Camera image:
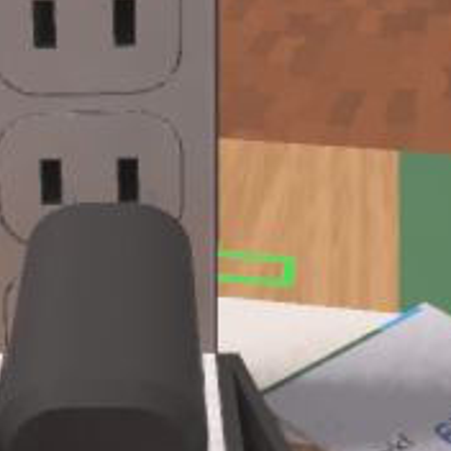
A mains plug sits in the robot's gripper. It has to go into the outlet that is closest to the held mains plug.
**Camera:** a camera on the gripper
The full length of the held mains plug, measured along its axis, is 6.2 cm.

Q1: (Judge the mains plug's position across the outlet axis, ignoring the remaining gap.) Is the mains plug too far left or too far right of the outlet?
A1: right

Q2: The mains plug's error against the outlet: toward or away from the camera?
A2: Away
